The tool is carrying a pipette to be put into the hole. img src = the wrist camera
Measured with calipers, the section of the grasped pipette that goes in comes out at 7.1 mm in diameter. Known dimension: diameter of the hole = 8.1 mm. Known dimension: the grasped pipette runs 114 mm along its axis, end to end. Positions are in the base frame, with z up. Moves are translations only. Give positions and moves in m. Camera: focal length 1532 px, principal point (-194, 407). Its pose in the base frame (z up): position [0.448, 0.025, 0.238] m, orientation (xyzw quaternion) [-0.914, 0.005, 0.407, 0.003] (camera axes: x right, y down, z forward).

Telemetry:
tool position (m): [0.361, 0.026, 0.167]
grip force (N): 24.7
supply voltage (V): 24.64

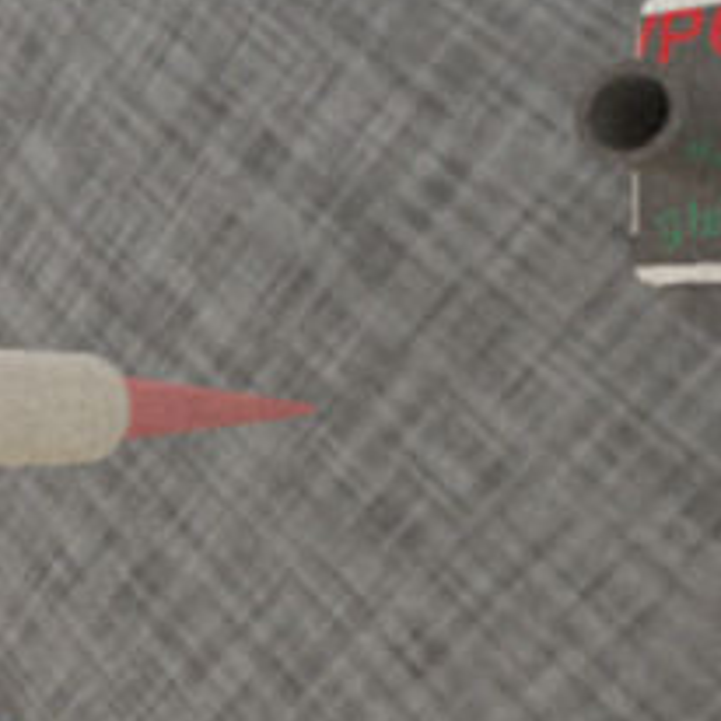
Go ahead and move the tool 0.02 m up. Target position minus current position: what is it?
[0.000, 0.000, 0.020]
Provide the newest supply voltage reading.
24.64 V
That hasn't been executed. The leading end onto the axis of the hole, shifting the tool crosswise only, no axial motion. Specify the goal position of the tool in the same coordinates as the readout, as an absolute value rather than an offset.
[0.397, 0.056, 0.167]
